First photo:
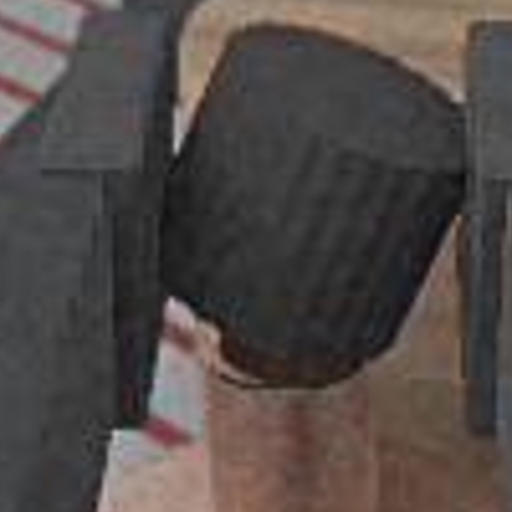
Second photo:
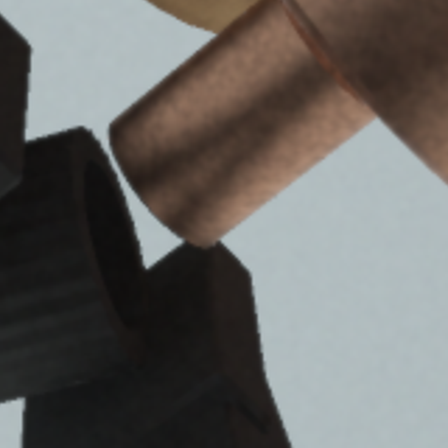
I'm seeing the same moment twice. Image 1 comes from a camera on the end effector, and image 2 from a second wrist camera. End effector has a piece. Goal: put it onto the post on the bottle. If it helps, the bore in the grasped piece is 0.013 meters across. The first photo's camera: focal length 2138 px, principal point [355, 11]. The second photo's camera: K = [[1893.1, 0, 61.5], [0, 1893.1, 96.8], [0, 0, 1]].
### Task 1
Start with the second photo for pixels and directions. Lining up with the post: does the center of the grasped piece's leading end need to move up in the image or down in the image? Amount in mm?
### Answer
Up, 1 mm

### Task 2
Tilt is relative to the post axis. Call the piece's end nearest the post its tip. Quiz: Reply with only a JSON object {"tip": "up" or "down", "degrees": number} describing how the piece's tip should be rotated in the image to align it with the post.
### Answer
{"tip": "up", "degrees": 23}

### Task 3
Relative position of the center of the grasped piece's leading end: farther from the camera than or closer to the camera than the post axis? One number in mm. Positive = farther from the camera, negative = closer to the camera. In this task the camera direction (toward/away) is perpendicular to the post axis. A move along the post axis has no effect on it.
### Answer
-1

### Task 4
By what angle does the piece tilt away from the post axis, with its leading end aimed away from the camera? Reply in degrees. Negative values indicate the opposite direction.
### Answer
7

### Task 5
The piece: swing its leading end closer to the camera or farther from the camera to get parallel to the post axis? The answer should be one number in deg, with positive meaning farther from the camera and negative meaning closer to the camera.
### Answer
-7
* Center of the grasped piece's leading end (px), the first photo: [270, 284]
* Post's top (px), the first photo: [287, 343]
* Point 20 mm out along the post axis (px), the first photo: [277, 77]
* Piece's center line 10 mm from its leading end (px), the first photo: [327, 158]
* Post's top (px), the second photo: [160, 184]
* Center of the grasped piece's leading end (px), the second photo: [113, 245]
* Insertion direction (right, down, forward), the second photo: [0.72, -0.60, -0.34]
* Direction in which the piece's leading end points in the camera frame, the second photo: [0.94, -0.27, -0.23]
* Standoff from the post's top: 5 mm
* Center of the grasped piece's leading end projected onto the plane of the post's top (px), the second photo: [169, 202]
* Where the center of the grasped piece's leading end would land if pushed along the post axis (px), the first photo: [272, 355]
